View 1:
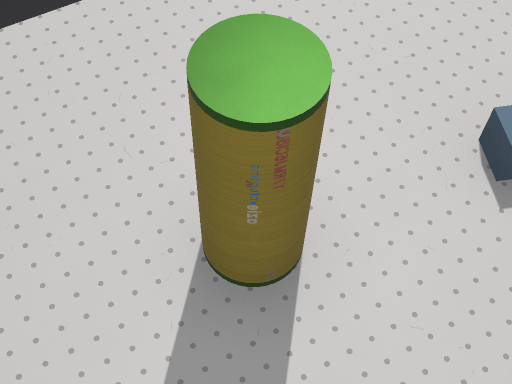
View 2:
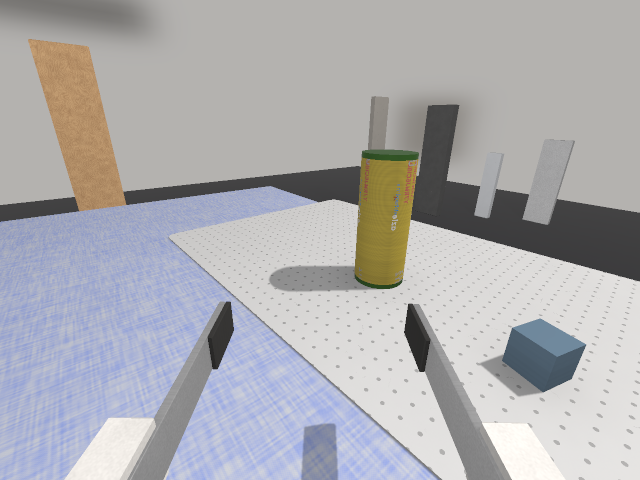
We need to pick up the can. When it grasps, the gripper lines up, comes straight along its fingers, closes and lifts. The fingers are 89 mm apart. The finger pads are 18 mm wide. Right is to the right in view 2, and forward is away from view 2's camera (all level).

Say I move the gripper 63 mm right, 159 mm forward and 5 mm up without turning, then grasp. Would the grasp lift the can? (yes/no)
yes

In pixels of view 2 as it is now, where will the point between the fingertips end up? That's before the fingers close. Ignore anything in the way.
[382, 216]

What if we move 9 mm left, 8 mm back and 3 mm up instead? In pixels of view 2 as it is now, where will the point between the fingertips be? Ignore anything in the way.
[301, 321]

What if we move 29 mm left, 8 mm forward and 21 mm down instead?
[267, 338]

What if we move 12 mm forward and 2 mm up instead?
[319, 300]

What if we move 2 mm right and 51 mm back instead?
[323, 405]

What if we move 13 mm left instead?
[293, 316]

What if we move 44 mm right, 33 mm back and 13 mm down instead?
[421, 390]

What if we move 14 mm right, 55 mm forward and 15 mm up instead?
[340, 248]

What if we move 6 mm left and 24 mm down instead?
[307, 353]
